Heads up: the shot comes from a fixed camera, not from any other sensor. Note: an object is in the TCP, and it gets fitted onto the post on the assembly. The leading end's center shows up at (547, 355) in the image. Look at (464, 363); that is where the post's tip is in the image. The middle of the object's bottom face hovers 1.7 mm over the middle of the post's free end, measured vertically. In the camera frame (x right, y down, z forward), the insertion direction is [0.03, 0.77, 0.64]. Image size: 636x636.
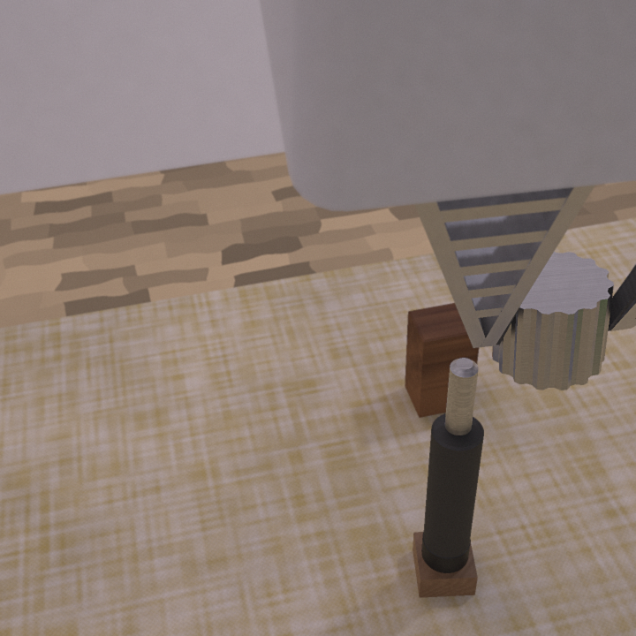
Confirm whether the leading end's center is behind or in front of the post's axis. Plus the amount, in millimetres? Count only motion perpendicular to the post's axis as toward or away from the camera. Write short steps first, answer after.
Leading end at (547, 355), post at (464, 363)
Gap along the axis ≈ 1.7 mm
Pushed straight on, it lands at (546, 360)
Its miss has a component of 15.3 px away from the viewer
Scale that way ≈ 2.92 px/mm
Offset = 15.3 / 2.92 = 5.2 mm
Answer: behind, 5.2 mm

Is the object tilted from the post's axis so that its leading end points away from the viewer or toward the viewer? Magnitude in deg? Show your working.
If it were straight, the object would be seen about 48° from end-on
It's seen about 52° from end-on
Its upper end leans 52 - 48 = 4° away from the viewer, so its leading end points toward the viewer
Answer: toward, 4°

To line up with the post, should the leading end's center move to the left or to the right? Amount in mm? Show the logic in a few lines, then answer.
Leading end at (547, 355), post at (464, 363)
Gap along the axis ≈ 1.7 mm
Pushed straight on, it lands at (546, 360)
Its miss has a component of 80.4 px to the right
Scale that way ≈ 4.42 px/mm
Offset = 80.4 / 4.42 = 18.2 mm
Answer: left, 18.2 mm
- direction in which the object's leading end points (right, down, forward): [0.09, 0.81, 0.58]
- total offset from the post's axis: 18.9 mm
